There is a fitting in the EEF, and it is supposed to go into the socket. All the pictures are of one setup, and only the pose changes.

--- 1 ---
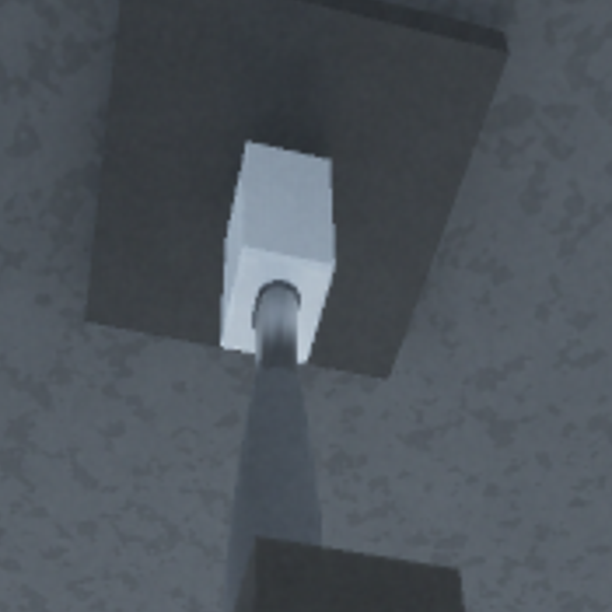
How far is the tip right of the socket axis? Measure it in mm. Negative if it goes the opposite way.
0.0
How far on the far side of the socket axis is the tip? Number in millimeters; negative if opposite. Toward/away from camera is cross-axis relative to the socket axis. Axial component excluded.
0.0
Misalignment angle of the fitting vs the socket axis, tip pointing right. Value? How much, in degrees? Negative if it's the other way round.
0
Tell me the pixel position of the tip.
x=275, y=311

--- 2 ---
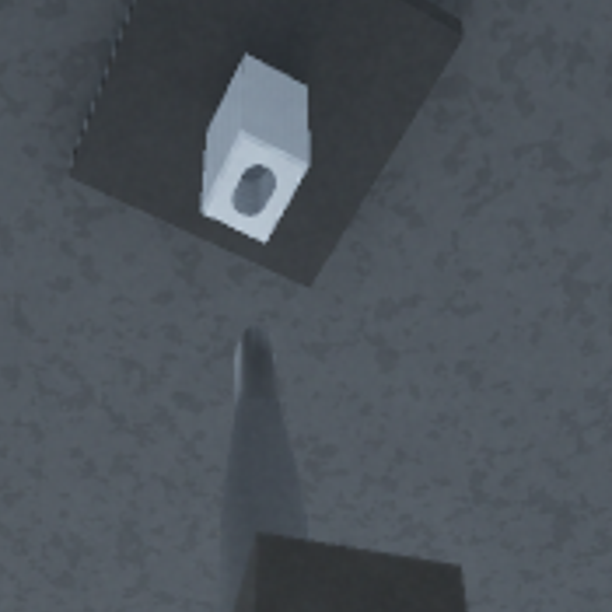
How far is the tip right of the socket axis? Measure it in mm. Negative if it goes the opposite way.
0.3
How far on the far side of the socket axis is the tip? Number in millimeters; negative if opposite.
-1.3
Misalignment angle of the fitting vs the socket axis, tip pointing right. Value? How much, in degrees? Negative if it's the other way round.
-2
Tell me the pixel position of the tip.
x=253, y=351

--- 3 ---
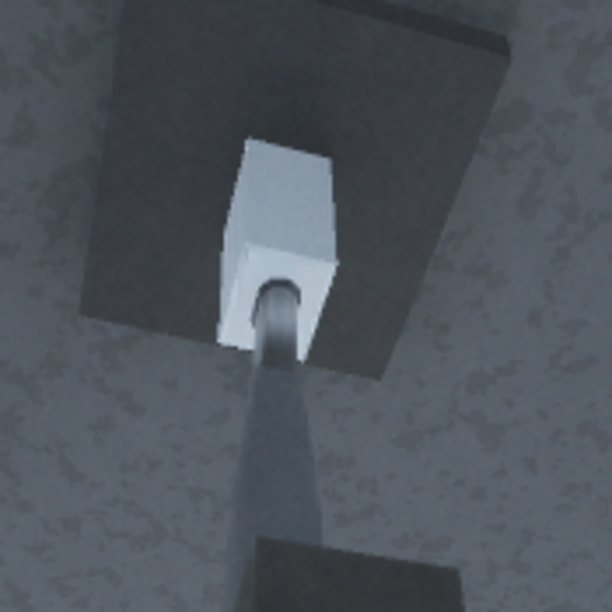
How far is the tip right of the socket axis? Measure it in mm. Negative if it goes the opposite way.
0.0
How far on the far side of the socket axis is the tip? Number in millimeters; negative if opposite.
0.2
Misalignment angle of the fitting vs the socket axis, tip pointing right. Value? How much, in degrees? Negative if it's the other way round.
0
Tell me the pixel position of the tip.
x=275, y=311

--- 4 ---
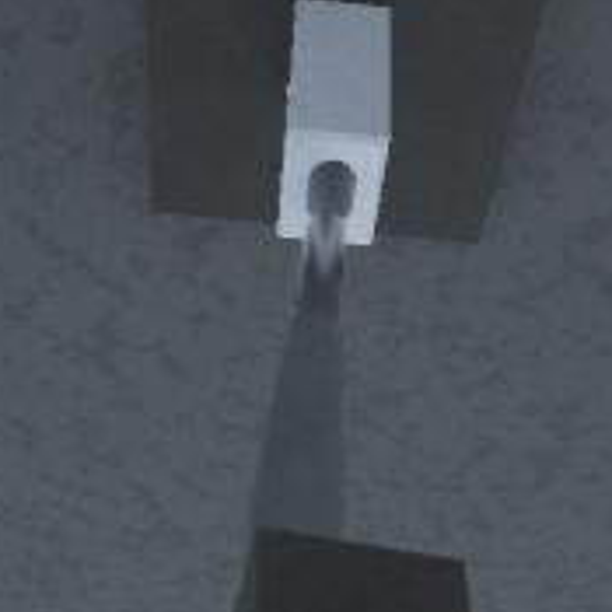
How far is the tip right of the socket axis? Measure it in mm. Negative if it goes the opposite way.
-0.4
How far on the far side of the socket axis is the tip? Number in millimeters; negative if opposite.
2.0
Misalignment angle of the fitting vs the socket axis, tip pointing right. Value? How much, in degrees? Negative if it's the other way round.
2
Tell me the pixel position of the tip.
x=323, y=236

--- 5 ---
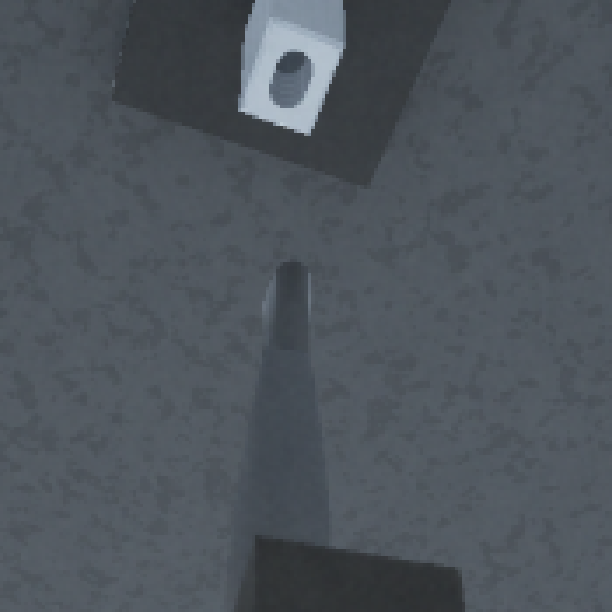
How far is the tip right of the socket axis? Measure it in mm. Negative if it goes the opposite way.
0.0
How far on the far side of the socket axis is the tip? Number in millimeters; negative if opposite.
0.1
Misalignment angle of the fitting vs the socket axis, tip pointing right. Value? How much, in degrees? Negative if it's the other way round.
1
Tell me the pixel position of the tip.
x=287, y=285

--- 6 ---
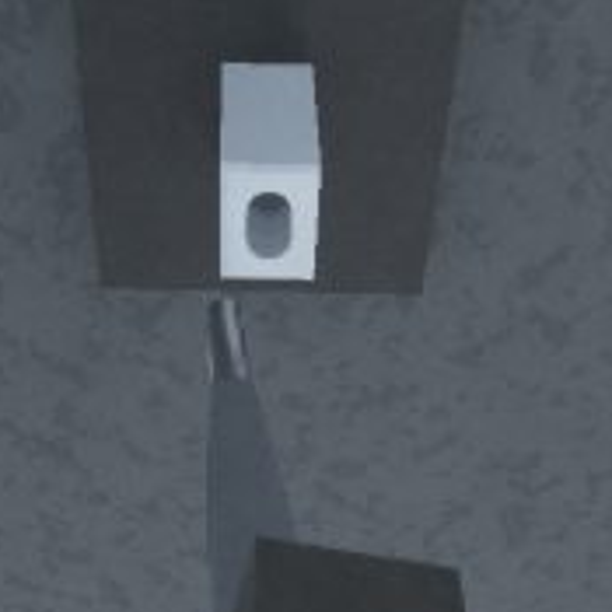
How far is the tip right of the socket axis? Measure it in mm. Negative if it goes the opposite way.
-3.2
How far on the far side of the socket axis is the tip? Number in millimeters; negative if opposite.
7.0
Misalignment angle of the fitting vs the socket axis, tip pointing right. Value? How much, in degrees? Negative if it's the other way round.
-5
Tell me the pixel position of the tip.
x=223, y=324

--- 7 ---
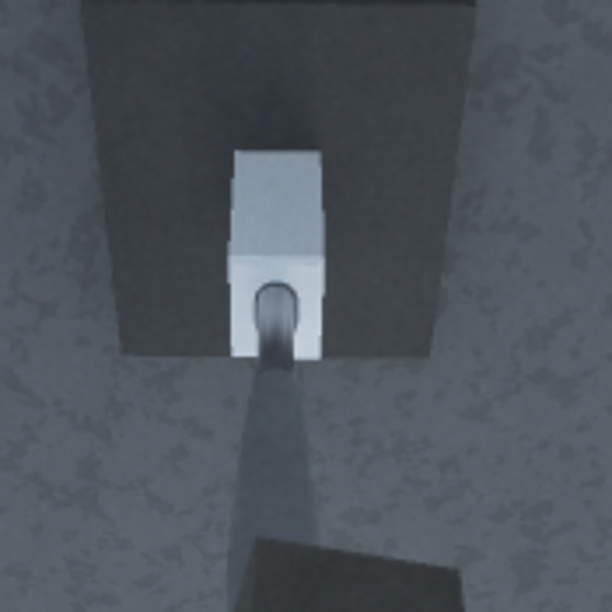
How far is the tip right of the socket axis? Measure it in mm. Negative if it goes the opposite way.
0.0
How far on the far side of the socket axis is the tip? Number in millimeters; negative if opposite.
-0.2
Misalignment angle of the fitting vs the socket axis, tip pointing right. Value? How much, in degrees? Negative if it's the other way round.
0
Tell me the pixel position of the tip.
x=275, y=311

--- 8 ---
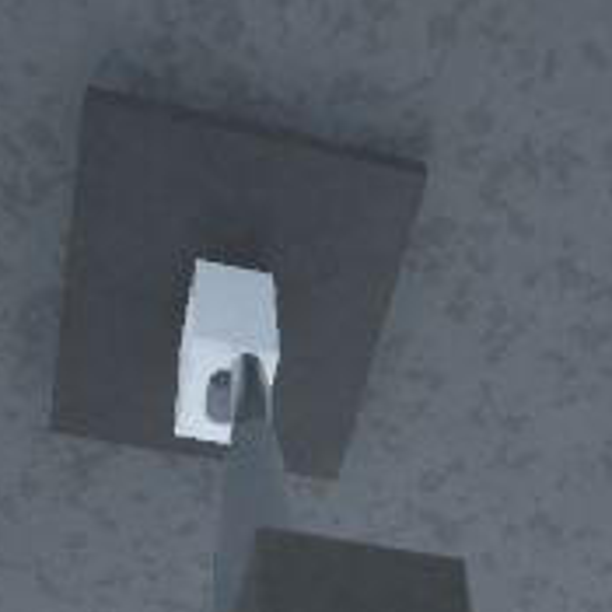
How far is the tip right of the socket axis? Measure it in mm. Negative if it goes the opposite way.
1.9
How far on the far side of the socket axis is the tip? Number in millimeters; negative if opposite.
-2.4
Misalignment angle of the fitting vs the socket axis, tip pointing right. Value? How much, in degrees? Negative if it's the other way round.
-1
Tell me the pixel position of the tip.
x=250, y=377
